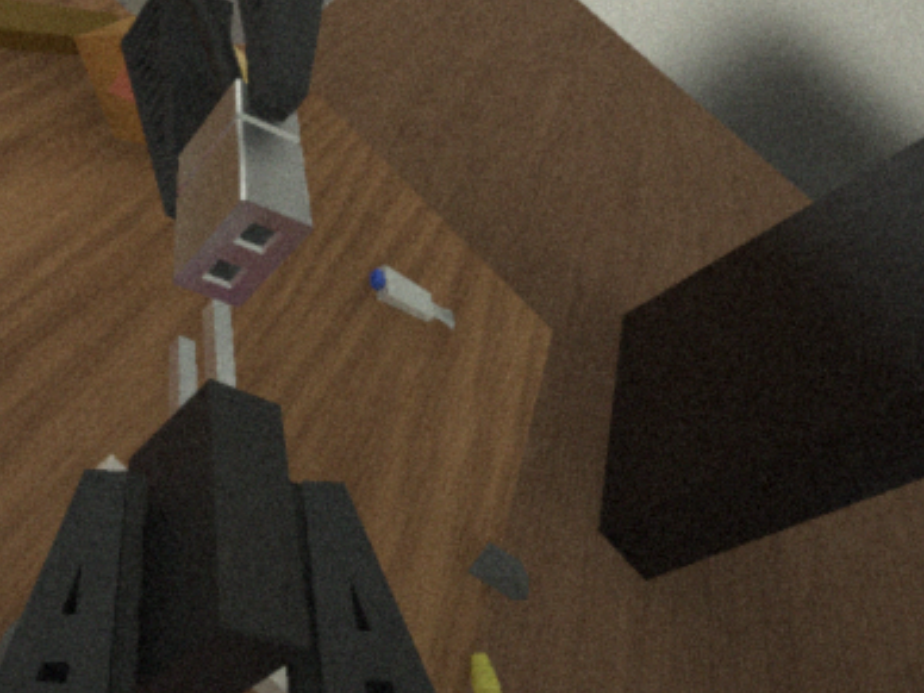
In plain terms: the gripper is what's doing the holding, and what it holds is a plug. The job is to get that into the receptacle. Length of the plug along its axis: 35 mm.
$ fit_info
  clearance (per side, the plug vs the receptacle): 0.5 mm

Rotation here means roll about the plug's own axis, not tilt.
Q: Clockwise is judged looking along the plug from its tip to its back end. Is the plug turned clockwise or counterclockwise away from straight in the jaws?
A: Counterclockwise
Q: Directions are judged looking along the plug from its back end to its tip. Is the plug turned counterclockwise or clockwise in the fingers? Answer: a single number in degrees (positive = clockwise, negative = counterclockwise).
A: +29.4
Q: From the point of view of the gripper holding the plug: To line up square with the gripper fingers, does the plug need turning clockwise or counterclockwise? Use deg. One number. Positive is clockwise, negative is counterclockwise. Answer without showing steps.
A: -29.4
